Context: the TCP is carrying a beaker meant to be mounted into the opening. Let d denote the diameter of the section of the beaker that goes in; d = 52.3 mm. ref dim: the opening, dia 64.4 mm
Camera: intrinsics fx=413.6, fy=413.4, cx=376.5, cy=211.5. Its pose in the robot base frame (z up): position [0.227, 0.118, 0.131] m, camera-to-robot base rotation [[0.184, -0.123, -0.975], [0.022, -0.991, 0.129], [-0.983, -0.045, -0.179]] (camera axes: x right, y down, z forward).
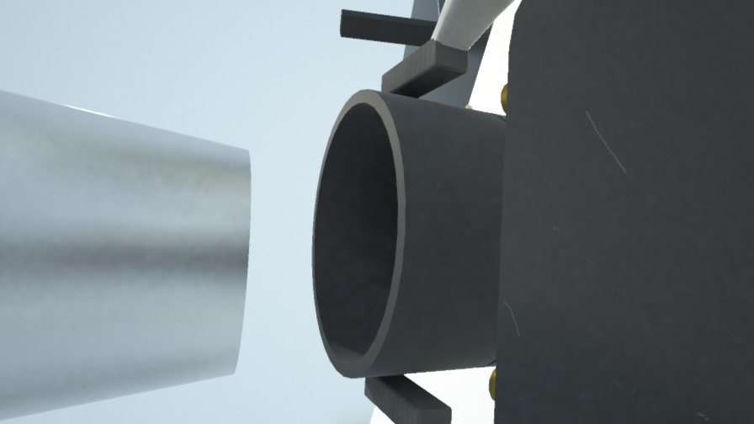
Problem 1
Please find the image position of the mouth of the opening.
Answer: [344, 230]

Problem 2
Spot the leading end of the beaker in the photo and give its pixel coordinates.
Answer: [238, 258]

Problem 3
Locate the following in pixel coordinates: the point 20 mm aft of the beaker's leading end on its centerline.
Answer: [144, 255]

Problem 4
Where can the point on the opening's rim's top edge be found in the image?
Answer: [350, 108]

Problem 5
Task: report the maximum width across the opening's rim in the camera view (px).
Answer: 260

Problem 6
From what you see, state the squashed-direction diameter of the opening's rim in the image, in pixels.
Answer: 82

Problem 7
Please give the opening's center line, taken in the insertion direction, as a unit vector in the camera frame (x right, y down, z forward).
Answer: [0.93, 0.07, 0.37]

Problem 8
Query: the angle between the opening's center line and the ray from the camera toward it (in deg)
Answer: 72

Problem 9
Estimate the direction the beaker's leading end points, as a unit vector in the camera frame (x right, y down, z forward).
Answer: [0.93, 0.07, 0.37]

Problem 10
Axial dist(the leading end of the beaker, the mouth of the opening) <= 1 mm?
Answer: no

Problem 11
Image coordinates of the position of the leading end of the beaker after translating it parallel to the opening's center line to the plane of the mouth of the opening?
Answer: [338, 260]

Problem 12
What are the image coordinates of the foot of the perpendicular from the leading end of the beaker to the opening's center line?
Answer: [242, 224]

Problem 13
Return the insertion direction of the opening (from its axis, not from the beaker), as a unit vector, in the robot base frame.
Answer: [-0.20, 0.00, -0.98]

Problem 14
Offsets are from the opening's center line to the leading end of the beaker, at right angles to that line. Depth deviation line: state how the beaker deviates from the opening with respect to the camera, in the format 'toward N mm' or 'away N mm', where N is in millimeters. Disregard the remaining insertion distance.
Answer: away 4.0 mm

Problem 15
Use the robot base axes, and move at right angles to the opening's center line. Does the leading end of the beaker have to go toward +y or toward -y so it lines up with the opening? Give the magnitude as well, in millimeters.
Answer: 7.7 mm +y

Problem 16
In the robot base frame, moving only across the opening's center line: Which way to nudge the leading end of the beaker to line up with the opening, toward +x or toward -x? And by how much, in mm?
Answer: 4.3 mm +x

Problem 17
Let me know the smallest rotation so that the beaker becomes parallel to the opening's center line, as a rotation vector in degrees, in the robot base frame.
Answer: [0, 0, 0]
